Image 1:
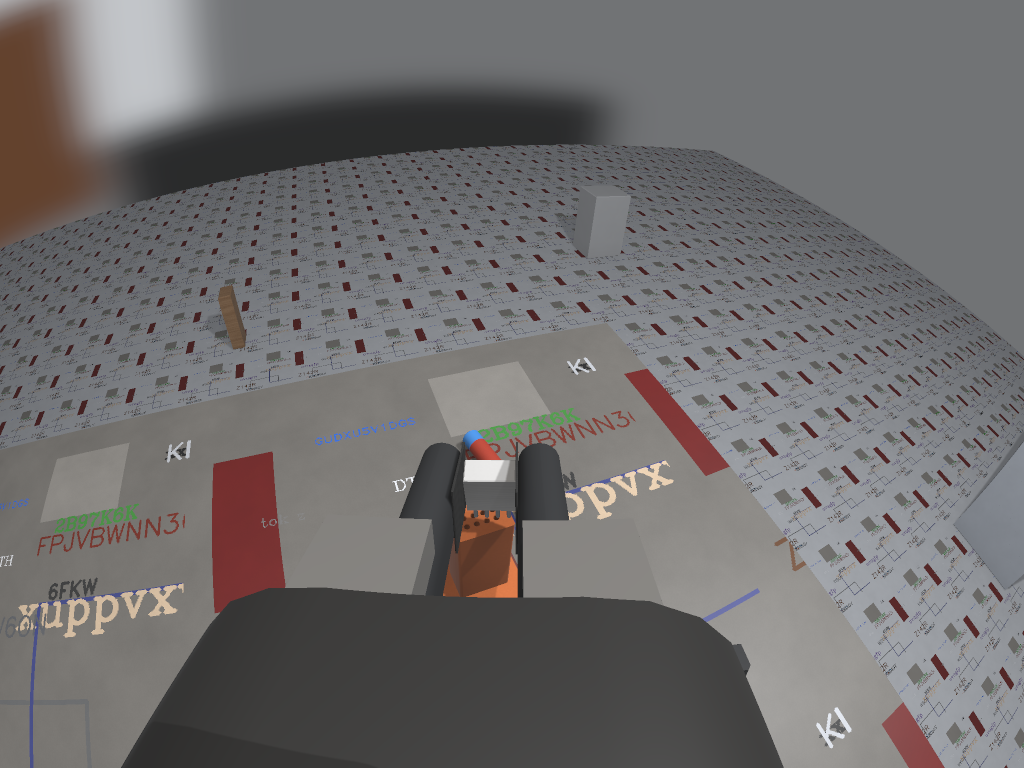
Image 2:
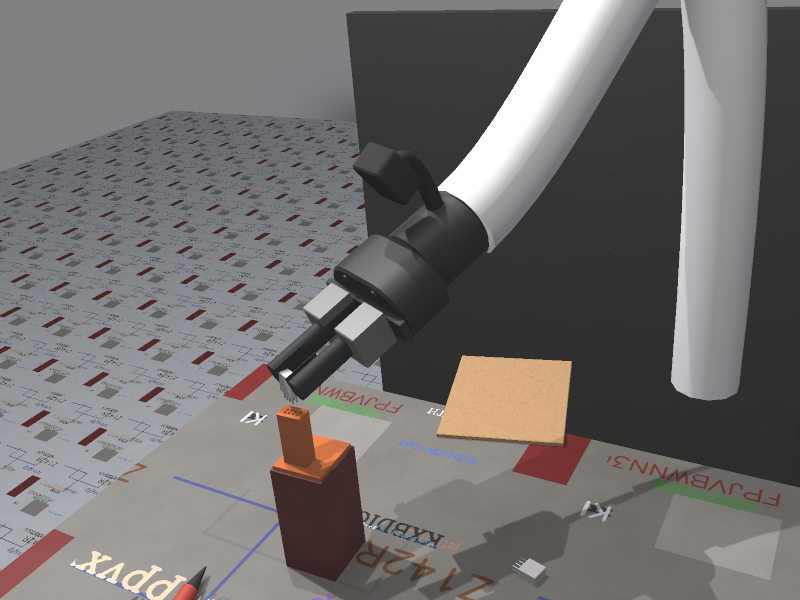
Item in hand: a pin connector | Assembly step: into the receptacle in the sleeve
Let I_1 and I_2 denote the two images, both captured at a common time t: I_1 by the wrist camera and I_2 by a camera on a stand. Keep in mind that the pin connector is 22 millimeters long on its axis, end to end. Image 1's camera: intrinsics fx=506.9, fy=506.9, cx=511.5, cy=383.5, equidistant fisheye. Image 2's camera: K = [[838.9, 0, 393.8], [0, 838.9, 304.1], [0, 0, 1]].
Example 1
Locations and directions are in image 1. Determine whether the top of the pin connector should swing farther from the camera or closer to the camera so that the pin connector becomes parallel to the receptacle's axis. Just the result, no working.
Farther
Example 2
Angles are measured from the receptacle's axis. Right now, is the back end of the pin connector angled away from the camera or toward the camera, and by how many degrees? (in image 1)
Toward the camera, 1.7 degrees
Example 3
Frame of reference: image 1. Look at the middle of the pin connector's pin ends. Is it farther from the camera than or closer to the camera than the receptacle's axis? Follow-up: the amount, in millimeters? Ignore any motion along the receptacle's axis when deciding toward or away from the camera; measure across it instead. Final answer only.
Closer, 2.6 mm
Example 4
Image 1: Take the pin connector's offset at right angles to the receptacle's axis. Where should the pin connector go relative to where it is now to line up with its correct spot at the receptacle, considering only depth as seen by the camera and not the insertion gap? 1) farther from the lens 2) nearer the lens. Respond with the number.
1
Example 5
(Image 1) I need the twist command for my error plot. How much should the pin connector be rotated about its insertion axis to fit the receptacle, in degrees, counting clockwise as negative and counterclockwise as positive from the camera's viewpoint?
24.2°
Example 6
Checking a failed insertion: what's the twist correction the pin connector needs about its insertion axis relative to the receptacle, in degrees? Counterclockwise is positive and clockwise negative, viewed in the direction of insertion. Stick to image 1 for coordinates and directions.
24.2°
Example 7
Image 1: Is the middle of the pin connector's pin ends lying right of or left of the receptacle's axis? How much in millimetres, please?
Right, 4.1 mm
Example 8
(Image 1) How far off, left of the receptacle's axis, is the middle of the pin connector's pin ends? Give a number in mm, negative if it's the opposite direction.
-4.1
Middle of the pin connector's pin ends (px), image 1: (492, 511)
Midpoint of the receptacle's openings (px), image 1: (479, 517)
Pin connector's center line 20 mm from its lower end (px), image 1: (490, 474)
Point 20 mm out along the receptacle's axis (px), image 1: (480, 481)
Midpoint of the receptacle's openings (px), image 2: (292, 412)
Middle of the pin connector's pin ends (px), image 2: (290, 399)
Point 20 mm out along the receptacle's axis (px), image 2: (288, 388)
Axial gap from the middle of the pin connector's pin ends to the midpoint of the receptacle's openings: 7.8 mm
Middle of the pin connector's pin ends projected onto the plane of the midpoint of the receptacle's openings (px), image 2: (292, 408)
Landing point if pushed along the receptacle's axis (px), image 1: (491, 524)
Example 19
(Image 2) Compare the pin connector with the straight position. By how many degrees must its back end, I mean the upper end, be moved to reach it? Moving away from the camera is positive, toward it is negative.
+2.7°
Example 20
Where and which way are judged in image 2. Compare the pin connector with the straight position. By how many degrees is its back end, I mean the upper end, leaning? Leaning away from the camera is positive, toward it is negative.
-2.7°
